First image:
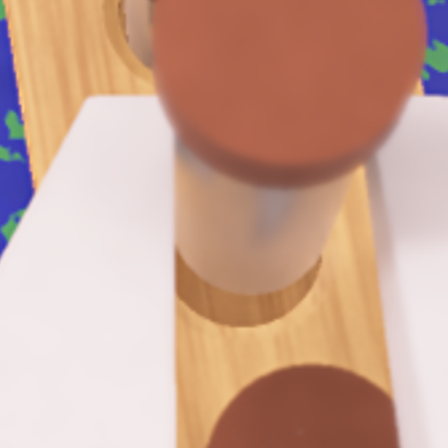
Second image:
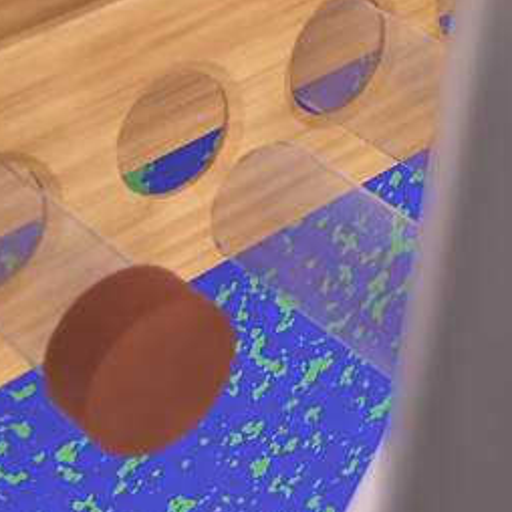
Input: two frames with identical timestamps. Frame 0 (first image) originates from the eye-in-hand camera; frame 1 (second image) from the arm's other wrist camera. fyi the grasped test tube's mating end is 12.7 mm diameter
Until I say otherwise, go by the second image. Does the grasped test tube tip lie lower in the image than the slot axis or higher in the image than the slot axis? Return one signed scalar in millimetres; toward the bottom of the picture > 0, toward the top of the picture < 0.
0.4
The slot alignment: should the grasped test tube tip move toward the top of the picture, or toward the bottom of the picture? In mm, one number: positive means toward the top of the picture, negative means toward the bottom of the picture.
0.4
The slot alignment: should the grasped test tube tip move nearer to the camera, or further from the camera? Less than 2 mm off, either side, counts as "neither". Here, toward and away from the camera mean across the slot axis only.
neither
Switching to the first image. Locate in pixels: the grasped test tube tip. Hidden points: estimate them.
(249, 218)
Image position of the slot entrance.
(241, 245)
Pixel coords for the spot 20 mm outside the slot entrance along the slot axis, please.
(251, 190)
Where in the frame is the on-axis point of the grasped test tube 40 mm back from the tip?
(281, 67)
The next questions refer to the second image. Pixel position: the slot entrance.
(179, 139)
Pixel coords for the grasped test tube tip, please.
(258, 198)
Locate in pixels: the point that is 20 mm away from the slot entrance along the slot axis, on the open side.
(313, 231)
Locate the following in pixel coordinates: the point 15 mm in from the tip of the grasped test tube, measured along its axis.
(365, 273)
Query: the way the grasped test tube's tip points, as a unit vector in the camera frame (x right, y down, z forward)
[-0.71, -0.51, 0.48]
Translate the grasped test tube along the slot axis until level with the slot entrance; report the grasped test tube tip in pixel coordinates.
(175, 141)
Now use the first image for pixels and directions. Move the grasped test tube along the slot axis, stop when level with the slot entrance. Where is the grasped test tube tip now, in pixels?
(243, 250)
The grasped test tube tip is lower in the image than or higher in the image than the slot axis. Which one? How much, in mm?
Lower, 0.5 mm
